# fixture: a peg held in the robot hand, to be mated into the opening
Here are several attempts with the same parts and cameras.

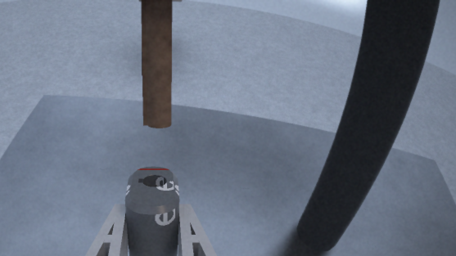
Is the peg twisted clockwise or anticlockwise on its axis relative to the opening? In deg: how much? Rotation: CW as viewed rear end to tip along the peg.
0 degrees
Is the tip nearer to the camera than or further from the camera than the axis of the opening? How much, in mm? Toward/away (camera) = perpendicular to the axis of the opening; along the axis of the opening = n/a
1.4 mm further
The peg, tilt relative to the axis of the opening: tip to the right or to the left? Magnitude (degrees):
0 degrees

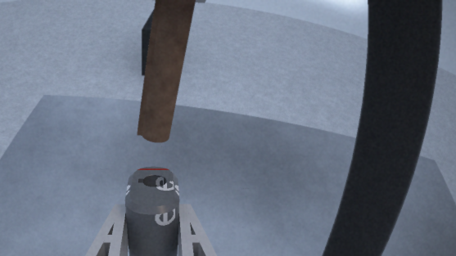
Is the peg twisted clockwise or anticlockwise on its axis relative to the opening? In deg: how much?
1 degree anticlockwise
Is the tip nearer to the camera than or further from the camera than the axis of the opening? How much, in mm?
15.5 mm nearer
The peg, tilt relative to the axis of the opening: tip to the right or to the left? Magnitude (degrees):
8 degrees left

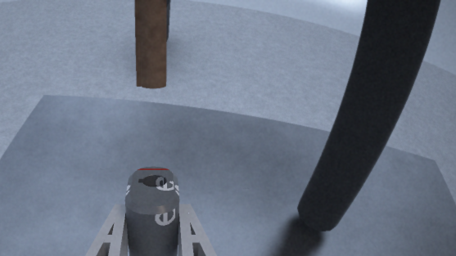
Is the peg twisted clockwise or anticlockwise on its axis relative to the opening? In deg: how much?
0 degrees
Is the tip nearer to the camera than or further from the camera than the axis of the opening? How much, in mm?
0.0 mm
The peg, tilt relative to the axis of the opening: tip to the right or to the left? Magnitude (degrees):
0 degrees

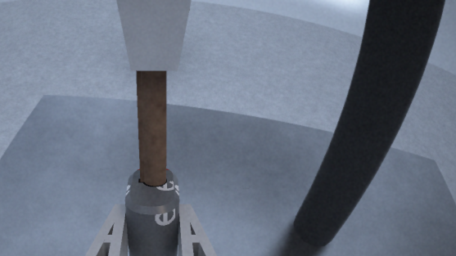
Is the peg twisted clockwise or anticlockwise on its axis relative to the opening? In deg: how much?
0 degrees
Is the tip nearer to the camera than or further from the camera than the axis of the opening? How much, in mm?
0.1 mm nearer
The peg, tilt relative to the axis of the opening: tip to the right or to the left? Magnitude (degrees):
0 degrees

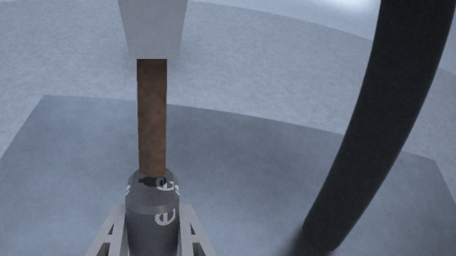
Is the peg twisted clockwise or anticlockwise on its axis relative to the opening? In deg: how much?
0 degrees
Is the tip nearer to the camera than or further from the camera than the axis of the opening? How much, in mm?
0.1 mm nearer
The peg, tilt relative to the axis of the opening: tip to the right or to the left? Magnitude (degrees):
0 degrees

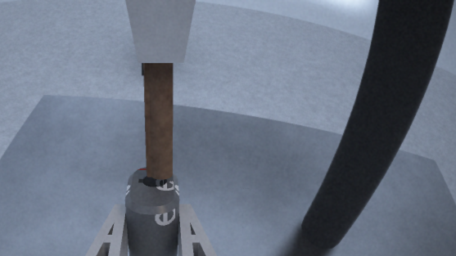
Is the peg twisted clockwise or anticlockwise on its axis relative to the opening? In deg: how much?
11 degrees anticlockwise
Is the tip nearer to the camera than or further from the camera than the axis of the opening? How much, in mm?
0.9 mm further
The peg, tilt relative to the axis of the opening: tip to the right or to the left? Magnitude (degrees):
0 degrees

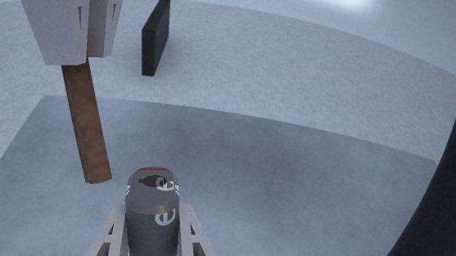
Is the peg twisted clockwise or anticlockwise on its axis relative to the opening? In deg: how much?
12 degrees clockwise
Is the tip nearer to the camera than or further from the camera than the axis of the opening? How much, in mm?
5.6 mm nearer
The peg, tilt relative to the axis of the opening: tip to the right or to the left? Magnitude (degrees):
8 degrees right

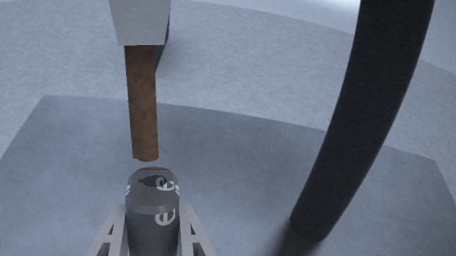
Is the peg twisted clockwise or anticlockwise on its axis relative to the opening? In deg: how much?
0 degrees
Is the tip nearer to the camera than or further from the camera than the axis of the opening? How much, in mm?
4.9 mm further
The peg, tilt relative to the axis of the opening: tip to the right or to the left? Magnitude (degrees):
2 degrees right
